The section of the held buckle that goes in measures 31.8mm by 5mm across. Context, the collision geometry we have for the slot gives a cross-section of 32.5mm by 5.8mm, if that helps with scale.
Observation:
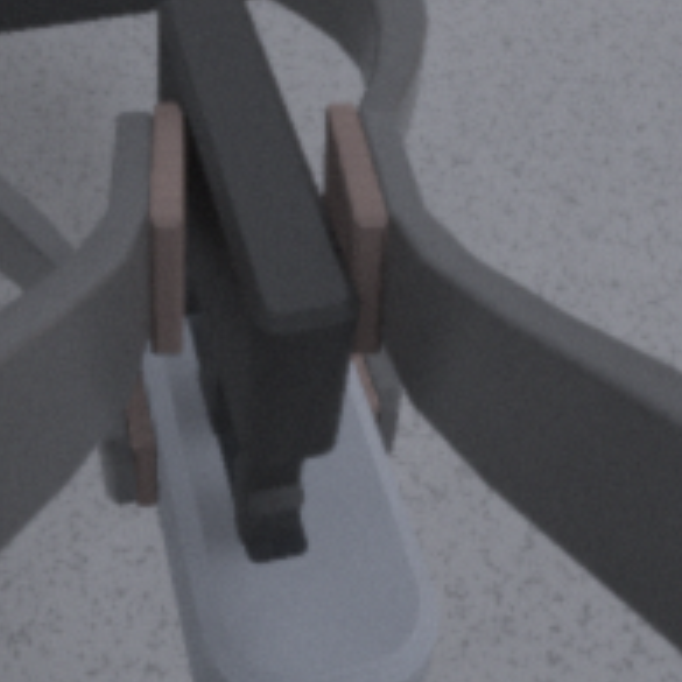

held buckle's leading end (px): (230, 405)
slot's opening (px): (238, 405)
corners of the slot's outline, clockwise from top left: (176, 281), (228, 272), (311, 553), (249, 566)
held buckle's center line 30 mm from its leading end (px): (243, 212)
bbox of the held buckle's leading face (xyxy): [174, 284, 295, 548]

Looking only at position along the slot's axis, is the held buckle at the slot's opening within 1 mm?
yes
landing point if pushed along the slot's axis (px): (229, 408)

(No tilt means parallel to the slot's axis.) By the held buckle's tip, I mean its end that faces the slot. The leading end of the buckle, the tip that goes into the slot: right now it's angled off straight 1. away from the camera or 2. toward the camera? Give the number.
1

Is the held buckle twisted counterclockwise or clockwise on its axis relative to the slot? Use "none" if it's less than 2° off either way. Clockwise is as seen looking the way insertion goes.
none

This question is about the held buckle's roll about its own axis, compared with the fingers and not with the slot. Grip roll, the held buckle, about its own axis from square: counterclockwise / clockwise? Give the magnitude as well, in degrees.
counterclockwise, 13°

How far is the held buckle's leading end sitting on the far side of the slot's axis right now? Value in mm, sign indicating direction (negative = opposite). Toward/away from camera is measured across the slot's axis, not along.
0
